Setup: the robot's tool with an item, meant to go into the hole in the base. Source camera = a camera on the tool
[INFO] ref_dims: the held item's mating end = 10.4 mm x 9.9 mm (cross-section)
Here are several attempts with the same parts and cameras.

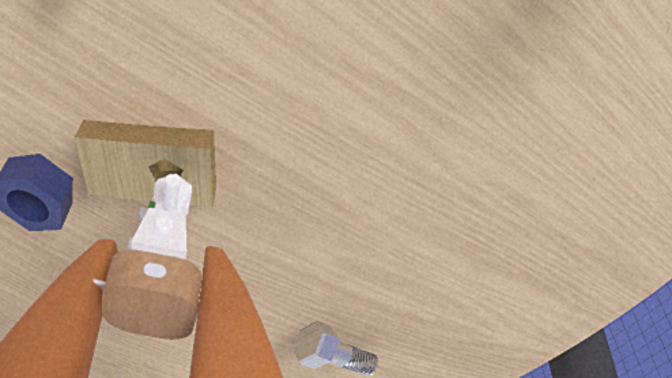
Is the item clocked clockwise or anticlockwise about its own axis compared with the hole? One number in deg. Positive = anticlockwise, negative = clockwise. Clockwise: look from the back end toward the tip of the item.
-10
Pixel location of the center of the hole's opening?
(166, 172)

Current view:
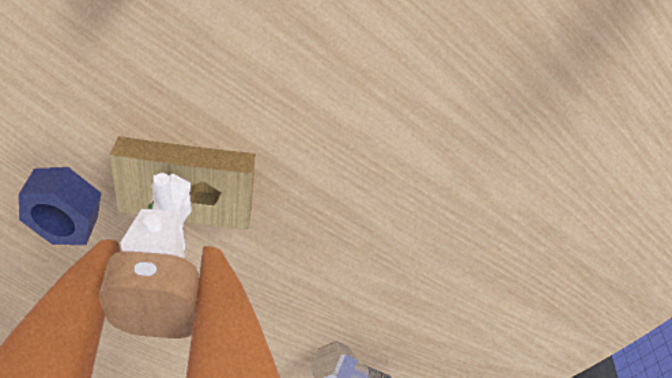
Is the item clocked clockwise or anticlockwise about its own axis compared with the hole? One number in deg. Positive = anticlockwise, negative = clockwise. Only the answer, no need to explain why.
3
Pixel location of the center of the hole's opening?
(203, 194)

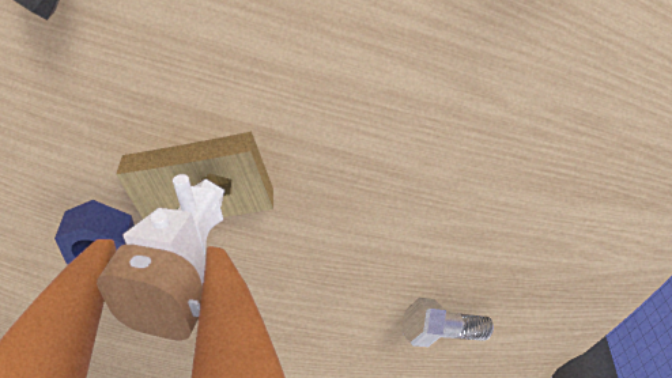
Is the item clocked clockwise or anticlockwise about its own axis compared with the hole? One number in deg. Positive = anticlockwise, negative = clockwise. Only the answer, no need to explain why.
-7
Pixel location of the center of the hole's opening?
(215, 186)
